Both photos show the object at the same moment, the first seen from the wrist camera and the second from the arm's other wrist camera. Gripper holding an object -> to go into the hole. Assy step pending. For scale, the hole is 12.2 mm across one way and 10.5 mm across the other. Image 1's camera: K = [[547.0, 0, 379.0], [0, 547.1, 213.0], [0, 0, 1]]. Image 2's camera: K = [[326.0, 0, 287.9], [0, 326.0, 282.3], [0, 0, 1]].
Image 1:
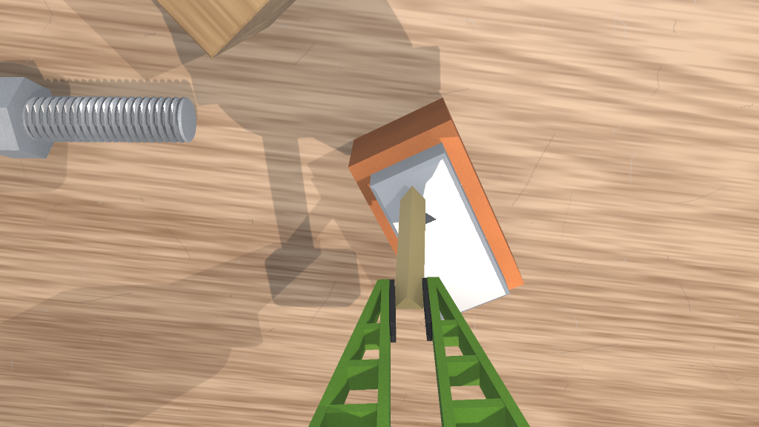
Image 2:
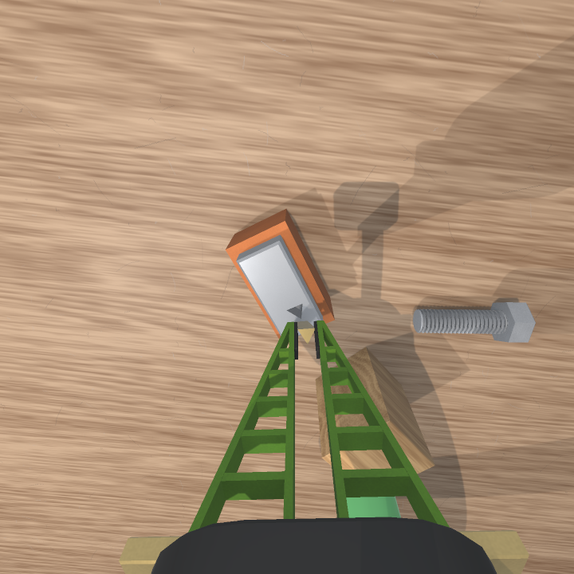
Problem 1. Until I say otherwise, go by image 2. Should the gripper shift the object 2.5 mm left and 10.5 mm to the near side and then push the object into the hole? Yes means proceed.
No. Swing the object's rear end 4 degrees left and 27 degrees to the far side, pivoting on its tip. Turn it 22 degrees counterclockwise, as seen from its rear end. Then make that move, and push it straight in.
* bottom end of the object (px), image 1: x=412, y=195
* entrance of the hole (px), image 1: x=419, y=218
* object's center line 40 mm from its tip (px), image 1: x=408, y=286
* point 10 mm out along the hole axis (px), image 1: x=420, y=229
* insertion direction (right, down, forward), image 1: [0.02, -0.42, 0.91]
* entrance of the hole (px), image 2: x=296, y=311
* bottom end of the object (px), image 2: x=300, y=325
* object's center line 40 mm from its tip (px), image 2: x=305, y=332
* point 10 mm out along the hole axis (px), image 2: x=296, y=318
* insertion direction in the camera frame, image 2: [0.02, -0.42, 0.91]
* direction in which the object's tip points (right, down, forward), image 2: [-0.04, 0.03, 1.00]
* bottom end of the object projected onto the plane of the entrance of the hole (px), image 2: x=300, y=324
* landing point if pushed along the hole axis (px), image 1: x=412, y=193
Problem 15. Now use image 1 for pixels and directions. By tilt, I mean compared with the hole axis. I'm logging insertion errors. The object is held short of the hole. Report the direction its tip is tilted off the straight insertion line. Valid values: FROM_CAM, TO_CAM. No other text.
TO_CAM
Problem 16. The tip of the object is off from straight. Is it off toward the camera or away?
toward
